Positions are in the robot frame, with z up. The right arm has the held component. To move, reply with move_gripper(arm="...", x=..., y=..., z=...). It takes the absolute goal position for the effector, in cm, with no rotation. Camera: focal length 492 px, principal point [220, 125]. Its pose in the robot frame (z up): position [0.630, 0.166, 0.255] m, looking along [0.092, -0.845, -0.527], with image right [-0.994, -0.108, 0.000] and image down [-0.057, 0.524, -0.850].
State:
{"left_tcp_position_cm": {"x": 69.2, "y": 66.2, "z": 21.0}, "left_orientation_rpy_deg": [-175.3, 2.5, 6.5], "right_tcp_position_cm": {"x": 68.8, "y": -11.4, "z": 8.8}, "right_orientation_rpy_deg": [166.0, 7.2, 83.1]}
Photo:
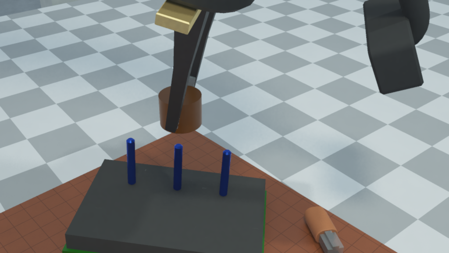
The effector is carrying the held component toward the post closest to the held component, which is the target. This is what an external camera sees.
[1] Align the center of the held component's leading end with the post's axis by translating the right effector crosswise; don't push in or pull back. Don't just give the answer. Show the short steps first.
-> Now at {"x": 68.8, "y": -11.4, "z": 8.8}
Move by {"x": 0.2, "y": -0.2, "z": 0.0}
x: 68.8 + 0.2 = 69.0
y: -11.4 - 0.2 = -11.6
z: 8.8 + 0.0 = 8.8
Final answer: move_gripper(arm="right", x=69.0, y=-11.6, z=8.8)
